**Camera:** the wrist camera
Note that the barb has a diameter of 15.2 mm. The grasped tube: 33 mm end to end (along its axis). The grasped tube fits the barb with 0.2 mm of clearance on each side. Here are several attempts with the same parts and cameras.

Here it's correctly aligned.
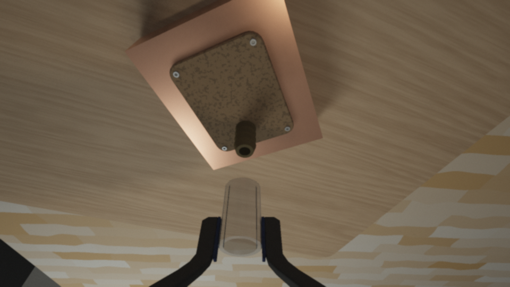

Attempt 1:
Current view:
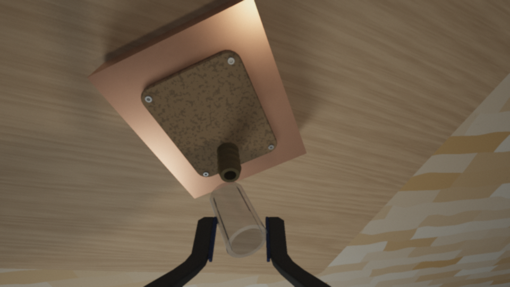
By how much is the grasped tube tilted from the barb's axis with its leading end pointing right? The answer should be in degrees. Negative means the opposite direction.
-13
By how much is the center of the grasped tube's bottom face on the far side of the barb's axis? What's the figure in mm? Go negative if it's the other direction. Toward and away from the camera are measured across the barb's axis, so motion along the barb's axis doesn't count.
1.3
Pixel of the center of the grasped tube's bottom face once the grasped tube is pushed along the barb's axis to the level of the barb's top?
(225, 177)

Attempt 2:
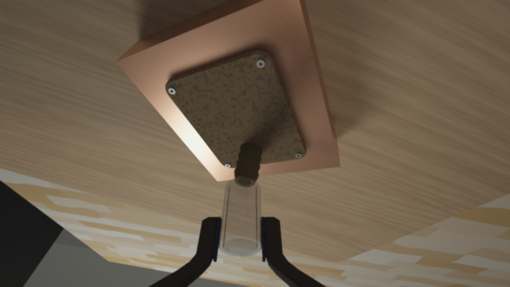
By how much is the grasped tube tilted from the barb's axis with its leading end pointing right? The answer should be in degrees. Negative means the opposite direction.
-7
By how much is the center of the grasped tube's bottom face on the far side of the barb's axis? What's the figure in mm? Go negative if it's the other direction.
-1.8
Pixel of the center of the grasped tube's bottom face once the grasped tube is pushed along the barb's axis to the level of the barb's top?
(244, 179)

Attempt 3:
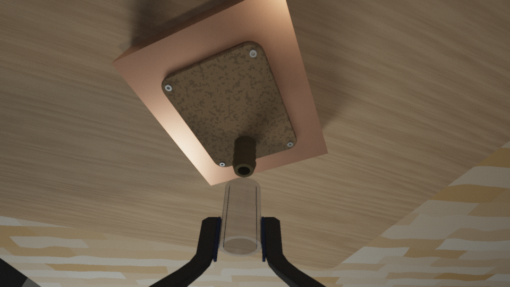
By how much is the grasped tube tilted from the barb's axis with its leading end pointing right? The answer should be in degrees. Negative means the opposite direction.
0
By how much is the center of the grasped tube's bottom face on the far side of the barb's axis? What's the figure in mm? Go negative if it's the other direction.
0.0
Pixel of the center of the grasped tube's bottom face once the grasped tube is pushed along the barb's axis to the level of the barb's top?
(243, 170)

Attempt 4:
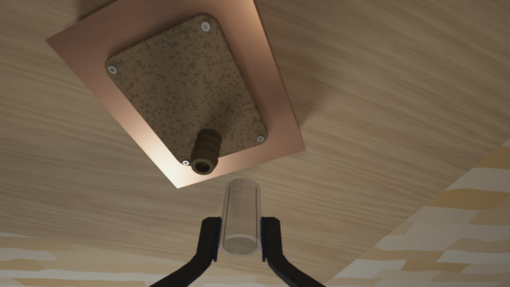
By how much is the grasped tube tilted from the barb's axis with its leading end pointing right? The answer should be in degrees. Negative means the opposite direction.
0
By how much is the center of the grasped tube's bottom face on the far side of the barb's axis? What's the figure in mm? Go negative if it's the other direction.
13.6
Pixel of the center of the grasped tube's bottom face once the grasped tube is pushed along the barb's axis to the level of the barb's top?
(242, 189)

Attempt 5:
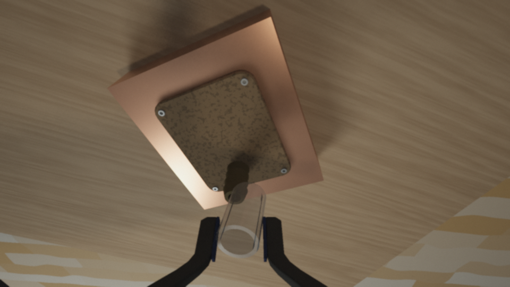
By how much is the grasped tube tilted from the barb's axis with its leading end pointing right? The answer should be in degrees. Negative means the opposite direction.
7
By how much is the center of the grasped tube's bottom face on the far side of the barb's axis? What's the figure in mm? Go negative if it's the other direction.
-5.2
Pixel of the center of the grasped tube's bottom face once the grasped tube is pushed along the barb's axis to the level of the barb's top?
(249, 193)

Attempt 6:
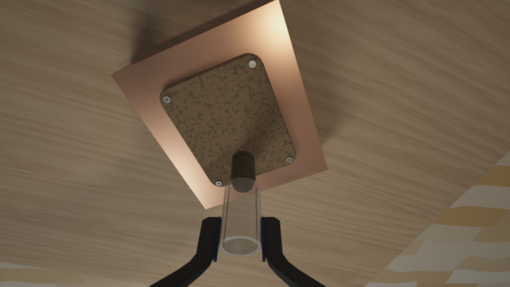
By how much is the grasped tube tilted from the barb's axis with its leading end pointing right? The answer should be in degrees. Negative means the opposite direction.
2
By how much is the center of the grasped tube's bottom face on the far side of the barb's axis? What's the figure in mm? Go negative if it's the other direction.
0.0
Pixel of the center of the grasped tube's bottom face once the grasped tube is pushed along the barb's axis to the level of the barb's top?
(242, 184)

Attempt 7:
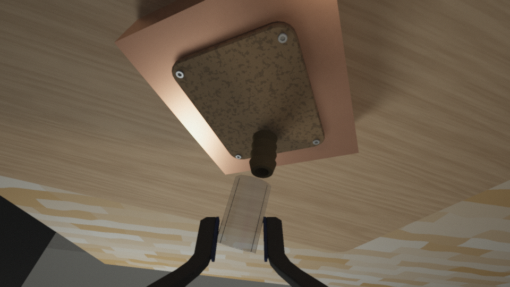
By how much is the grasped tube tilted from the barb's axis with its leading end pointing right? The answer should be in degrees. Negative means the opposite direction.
9
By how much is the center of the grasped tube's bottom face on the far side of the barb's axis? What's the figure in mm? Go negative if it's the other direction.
3.0
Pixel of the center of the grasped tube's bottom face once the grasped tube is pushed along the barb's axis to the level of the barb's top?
(254, 174)
